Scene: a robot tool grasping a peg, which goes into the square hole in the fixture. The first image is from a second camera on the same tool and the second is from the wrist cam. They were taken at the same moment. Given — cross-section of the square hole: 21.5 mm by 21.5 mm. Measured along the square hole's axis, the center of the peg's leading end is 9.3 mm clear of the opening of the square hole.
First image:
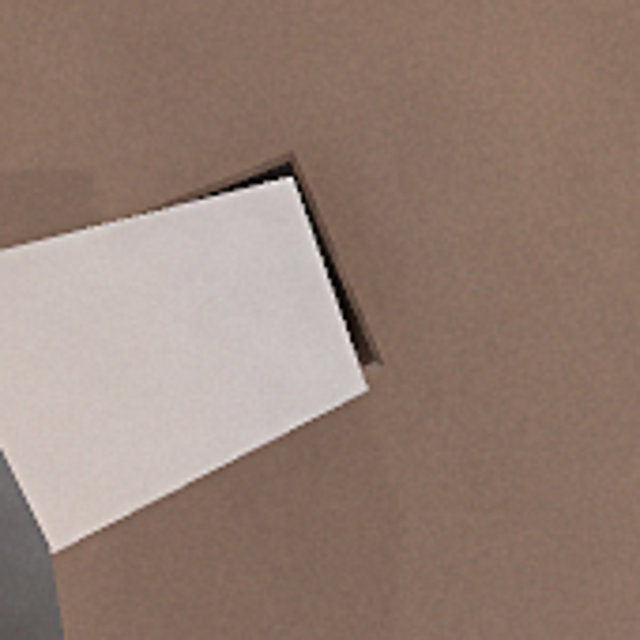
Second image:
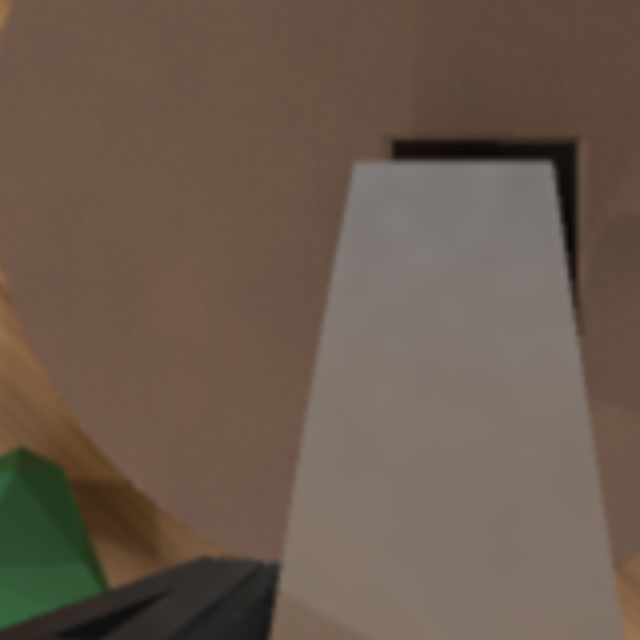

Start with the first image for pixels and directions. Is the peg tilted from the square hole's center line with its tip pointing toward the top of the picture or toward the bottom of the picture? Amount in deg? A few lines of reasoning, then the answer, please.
Tip at (234, 316)
30 mm back along its center line: (101, 366)
If it were straight, that would be at (173, 389)
The difference has a component of 19.7 px toward the top of the picture
At about 11.59 px/mm, that's 19.7 / 11.59 = 1.7 mm
Its tail end leans asin(1.7 / 30) = 3° that way, so its tip points toward the bottom of the picture
So: 3° down
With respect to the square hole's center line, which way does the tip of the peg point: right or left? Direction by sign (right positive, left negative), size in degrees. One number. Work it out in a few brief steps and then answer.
Tip at (234, 316)
30 mm back along its center line: (101, 366)
If it were straight, that would be at (173, 389)
The difference has a component of 73.1 px left
At about 11.73 px/mm, that's 73.1 / 11.73 = 6.2 mm
Its tail end leans asin(6.2 / 30) = 12° that way, so its tip points right
So: 12
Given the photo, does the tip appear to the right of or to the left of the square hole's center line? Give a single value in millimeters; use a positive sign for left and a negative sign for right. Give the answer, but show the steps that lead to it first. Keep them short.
Tip at (234, 316), square hole at (233, 303)
Gap along the axis ≈ 9.3 mm
Pushed straight in, it lands at (250, 297)
Its miss has a component of 17.2 px right
Scale that way ≈ 10.02 px/mm
Offset = 17.2 / 10.02 = 1.7 mm
So: -1.7
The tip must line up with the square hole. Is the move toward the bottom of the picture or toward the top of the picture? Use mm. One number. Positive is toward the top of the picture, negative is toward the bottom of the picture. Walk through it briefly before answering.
Tip at (234, 316), square hole at (233, 303)
Gap along the axis ≈ 9.3 mm
Pushed straight in, it lands at (250, 297)
Its miss has a component of 6.0 px toward the top of the picture
Scale that way ≈ 9.96 px/mm
Offset = 6.0 / 9.96 = 0.6 mm
So: -0.6
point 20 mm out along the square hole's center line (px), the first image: (196, 346)
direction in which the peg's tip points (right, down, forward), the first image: [0.27, -0.23, 0.94]
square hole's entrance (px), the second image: (483, 235)
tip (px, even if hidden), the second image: (453, 253)
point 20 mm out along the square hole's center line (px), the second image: (451, 278)
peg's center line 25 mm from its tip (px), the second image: (451, 346)
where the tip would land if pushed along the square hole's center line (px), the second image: (468, 234)
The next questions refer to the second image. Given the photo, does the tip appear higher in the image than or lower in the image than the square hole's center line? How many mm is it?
0.2 mm higher
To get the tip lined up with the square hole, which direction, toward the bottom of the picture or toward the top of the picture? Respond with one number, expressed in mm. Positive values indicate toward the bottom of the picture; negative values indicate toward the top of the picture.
0.2
